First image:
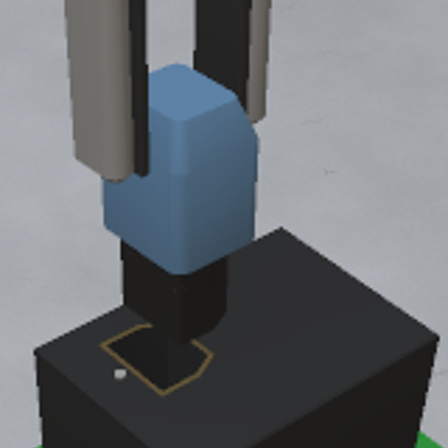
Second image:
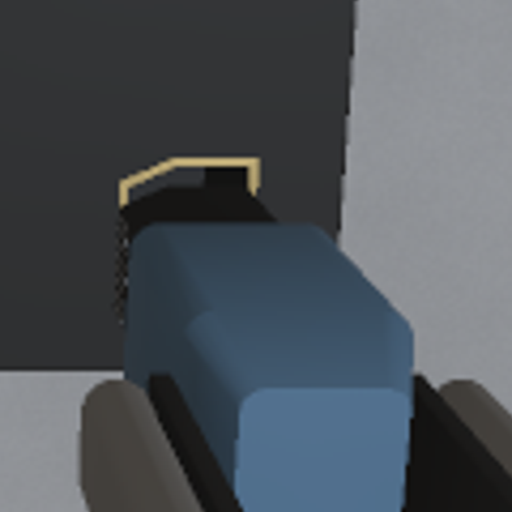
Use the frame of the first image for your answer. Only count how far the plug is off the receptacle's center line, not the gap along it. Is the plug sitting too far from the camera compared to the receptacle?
Yes
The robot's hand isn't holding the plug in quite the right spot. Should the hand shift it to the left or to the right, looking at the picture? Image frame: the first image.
It should shift it to the left.
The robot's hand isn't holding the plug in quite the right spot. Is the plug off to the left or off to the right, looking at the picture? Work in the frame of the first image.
It's off to the right.
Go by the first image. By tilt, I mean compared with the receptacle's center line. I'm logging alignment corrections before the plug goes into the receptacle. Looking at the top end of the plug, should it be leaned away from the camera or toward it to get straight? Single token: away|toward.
toward
